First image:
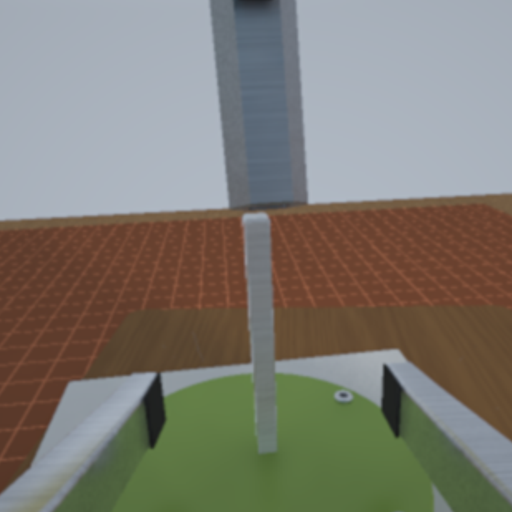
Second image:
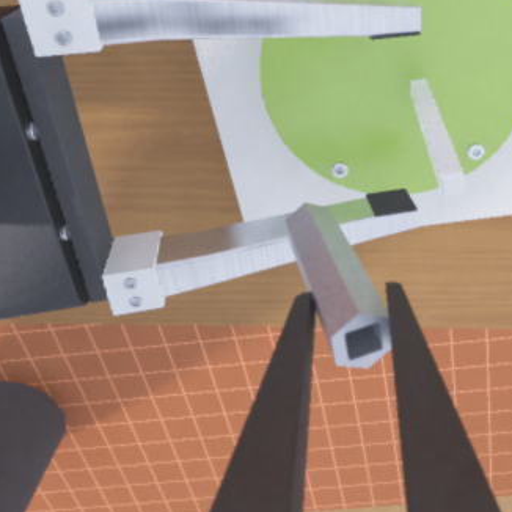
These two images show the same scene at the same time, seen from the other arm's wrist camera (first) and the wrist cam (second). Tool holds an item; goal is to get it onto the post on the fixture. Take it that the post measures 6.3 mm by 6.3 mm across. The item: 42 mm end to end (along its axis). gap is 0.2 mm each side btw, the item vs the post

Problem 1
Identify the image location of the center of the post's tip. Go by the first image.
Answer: (255, 215)

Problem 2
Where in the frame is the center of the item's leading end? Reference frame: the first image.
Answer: (269, 207)

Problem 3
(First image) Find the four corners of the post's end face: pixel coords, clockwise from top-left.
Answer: (244, 213), (265, 212), (267, 217), (246, 219)

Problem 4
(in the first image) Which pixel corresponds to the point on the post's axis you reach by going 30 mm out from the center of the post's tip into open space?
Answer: (249, 77)

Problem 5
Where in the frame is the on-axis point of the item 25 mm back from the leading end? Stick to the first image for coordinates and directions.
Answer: (256, 40)

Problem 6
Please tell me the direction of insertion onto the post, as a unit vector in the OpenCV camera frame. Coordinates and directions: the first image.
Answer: [0.02, 0.87, 0.48]

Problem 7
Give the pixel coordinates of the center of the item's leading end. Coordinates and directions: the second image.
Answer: (309, 224)

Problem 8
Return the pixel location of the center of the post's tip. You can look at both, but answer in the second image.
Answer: (453, 185)

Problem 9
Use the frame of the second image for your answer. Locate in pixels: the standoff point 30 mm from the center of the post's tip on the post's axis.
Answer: (478, 257)

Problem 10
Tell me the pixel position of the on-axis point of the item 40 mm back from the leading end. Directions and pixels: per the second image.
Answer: (360, 333)

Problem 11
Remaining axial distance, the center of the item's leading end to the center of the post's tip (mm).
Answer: 11 mm

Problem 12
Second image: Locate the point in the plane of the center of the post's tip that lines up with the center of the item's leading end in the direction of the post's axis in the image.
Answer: (311, 201)

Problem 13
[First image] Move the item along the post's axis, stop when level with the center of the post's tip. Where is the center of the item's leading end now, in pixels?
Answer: (271, 269)

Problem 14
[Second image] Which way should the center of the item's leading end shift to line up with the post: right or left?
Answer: Right

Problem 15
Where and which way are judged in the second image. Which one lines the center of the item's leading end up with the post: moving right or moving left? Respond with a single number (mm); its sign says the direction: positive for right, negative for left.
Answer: +38

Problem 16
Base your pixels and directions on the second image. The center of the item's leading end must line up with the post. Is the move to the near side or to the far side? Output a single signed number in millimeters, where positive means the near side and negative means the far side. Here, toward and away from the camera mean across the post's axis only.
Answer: 0

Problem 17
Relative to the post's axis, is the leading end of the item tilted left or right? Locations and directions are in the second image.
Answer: Left

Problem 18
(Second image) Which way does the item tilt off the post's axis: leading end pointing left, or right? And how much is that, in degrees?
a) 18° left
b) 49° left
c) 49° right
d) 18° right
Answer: a

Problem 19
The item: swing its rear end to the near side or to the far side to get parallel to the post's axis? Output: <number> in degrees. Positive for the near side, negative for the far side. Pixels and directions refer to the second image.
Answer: -1

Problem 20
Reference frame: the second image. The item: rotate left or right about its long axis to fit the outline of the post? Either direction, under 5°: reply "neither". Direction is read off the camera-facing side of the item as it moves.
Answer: neither
